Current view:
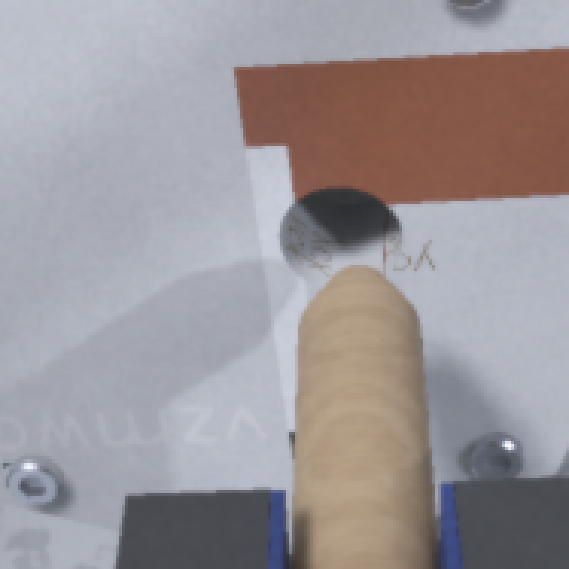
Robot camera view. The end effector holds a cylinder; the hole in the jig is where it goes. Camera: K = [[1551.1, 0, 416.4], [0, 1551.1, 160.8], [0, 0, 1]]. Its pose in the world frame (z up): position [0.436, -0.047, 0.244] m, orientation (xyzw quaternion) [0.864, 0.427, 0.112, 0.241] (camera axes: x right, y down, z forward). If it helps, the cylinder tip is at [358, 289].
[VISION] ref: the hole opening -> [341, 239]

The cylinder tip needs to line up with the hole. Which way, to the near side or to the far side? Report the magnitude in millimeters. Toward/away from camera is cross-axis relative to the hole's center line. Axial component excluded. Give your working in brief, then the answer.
Tip at [358, 289], hole at [341, 239]
Gap along the axis ≈ 13.0 mm
Pushed straight in, it lands at [363, 223]
Its miss has a component of 17.9 px to the near side
Scale that way ≈ 7.26 px/mm
Offset = 17.9 / 7.26 = 2.5 mm
Answer: Far side, 2.5 mm
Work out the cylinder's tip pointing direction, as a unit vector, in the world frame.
[-0.03, -0.05, -1.00]
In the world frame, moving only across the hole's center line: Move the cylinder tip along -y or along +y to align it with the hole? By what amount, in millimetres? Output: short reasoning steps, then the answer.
Move right ≈ -2.4 mm, along [0.68, 0.73, 0.00]
Move to the far side ≈ 2.5 mm, along [0.73, -0.68, 0.00]
y: -2.4 × 0.73 + 2.5 × -0.68 = -3.5 mm
Answer: -y, 3.5 mm
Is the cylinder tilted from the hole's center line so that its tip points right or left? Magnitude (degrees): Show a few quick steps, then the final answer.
Tip at [358, 289]
30 mm back along its center line: [363, 481]
If it were straight, that would be at [343, 483]
The difference has a component of 19.8 px right
At about 11.04 px/mm, that's 19.8 / 11.04 = 1.8 mm
Its rear end leans asin(1.8 / 30) = 3° that way, so its tip points left
Answer: Left, 3°
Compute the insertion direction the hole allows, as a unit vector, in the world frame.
[0.00, 0.00, -1.00]
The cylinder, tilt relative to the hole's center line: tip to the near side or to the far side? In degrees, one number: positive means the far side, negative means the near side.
+1
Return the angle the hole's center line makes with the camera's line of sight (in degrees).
34°
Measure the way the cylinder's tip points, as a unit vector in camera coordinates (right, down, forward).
[-0.05, -0.51, 0.86]
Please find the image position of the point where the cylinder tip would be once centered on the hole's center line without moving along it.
[334, 306]
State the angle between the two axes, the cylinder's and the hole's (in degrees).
3°
